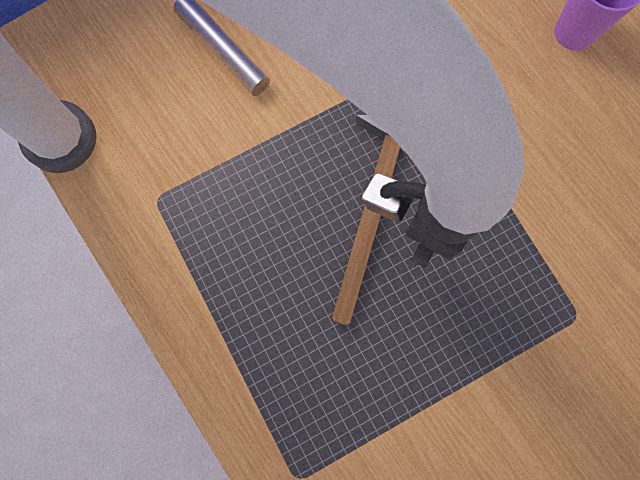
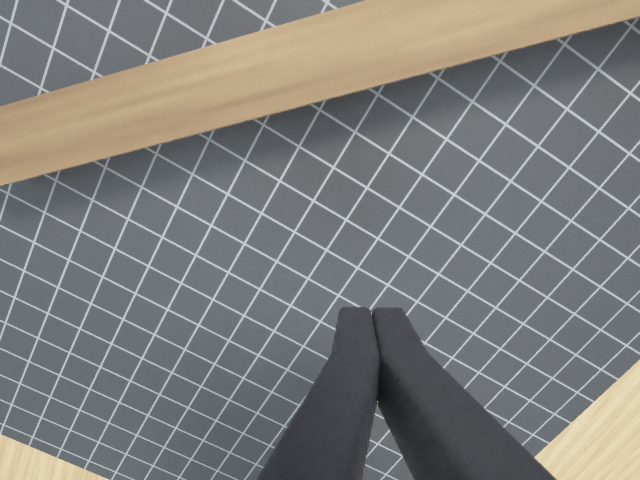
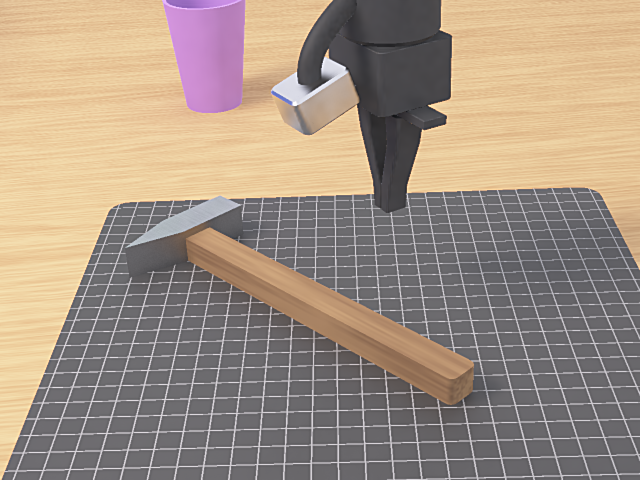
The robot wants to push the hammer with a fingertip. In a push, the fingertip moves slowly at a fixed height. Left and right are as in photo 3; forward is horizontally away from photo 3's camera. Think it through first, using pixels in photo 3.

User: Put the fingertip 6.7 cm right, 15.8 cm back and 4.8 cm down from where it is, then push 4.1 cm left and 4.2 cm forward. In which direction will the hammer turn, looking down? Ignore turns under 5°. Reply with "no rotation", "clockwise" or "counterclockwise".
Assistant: Center of mass: [207, 242]
Path: [536, 421] to [449, 375]
The line of the push goes through the center of mass.
That leaves almost no lever to turn it.
Answer: no rotation
